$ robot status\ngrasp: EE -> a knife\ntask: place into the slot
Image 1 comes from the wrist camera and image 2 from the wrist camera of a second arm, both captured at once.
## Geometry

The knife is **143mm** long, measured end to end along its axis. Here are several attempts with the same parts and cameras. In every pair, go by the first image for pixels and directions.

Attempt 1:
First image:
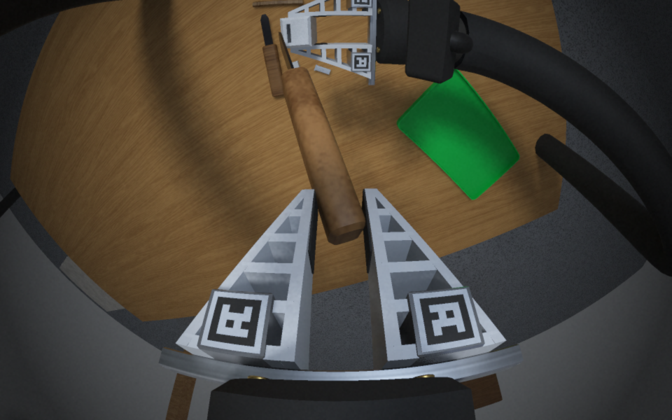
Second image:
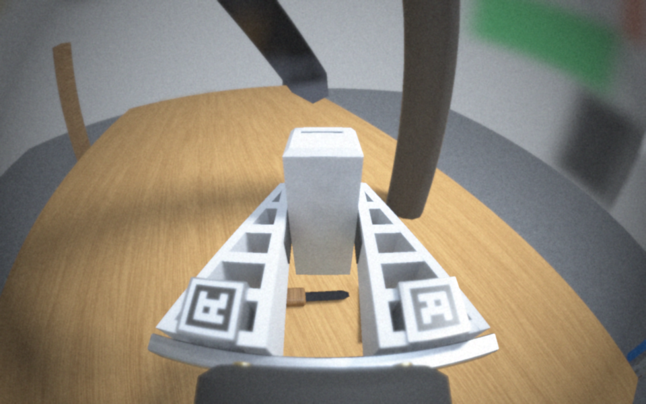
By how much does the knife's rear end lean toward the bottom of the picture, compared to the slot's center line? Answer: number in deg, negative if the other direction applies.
28
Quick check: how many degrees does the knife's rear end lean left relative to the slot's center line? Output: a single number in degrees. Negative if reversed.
-18
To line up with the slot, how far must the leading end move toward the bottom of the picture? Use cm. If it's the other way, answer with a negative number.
-0.03
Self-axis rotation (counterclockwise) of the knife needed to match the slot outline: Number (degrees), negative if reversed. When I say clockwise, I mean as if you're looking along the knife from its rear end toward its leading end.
0
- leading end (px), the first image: (279, 35)
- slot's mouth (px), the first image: (288, 33)
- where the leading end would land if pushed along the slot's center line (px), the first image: (282, 34)

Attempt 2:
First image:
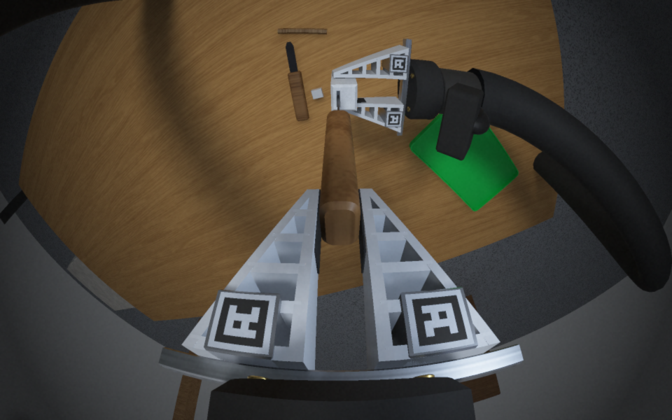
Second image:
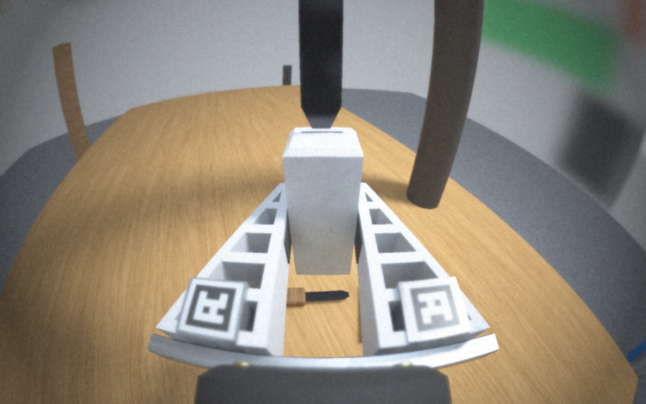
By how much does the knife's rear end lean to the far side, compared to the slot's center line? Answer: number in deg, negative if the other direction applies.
0
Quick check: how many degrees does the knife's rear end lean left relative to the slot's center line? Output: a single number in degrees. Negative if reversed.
0
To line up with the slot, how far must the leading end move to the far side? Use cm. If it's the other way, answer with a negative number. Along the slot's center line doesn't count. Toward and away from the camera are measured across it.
0.00
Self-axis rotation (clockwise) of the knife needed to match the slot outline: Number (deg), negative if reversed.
0
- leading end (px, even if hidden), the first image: (338, 99)
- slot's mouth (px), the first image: (338, 99)
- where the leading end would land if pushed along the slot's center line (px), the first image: (338, 99)

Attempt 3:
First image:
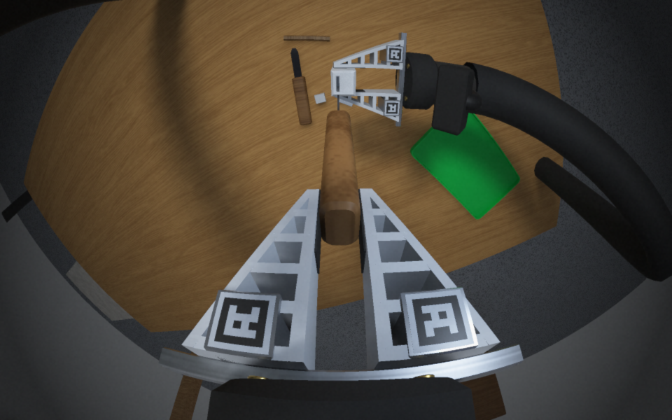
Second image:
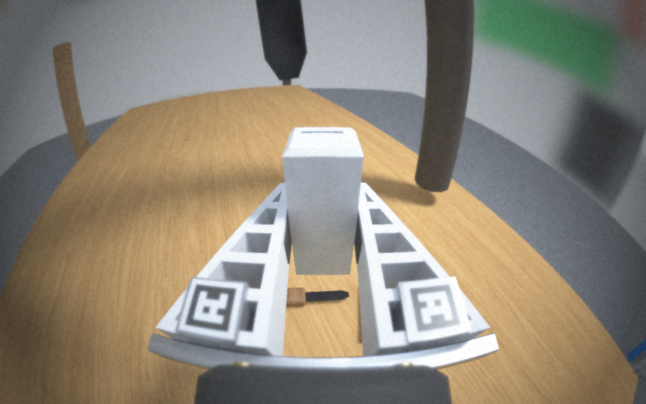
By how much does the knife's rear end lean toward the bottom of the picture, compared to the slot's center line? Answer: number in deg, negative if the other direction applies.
6
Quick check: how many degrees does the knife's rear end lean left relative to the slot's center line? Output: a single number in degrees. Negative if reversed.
-1
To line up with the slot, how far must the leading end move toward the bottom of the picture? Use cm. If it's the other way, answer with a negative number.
-1.01
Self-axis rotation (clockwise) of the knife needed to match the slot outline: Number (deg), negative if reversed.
0
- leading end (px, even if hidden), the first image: (338, 99)
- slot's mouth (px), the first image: (337, 84)
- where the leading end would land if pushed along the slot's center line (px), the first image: (338, 95)

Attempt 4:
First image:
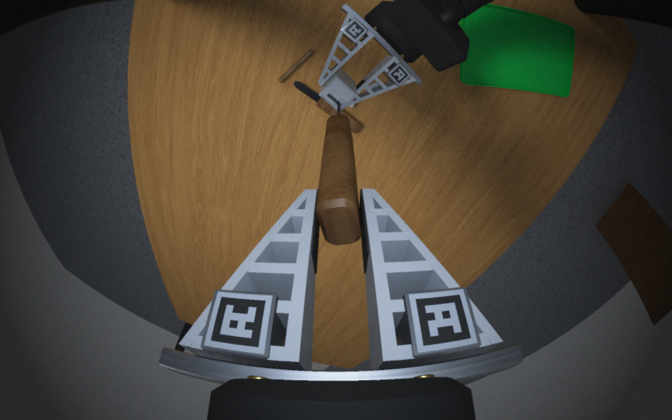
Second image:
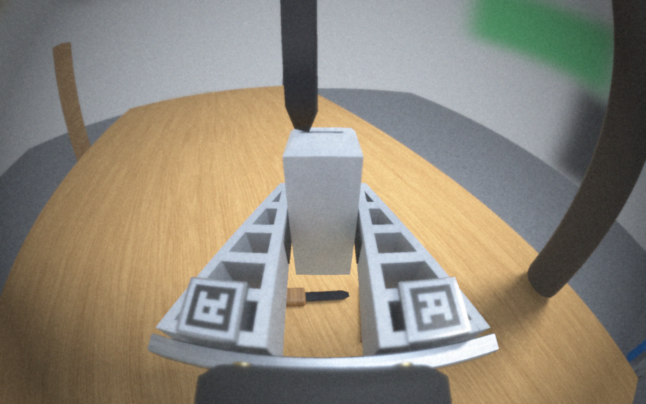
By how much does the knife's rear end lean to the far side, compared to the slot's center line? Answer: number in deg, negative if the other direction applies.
-1
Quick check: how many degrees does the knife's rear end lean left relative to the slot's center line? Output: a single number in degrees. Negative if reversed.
-1
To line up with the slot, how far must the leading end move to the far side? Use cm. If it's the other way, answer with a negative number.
-0.46
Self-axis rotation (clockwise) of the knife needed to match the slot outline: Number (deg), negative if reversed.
-36
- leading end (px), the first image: (339, 105)
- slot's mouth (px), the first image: (334, 100)
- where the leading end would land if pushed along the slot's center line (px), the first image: (339, 105)
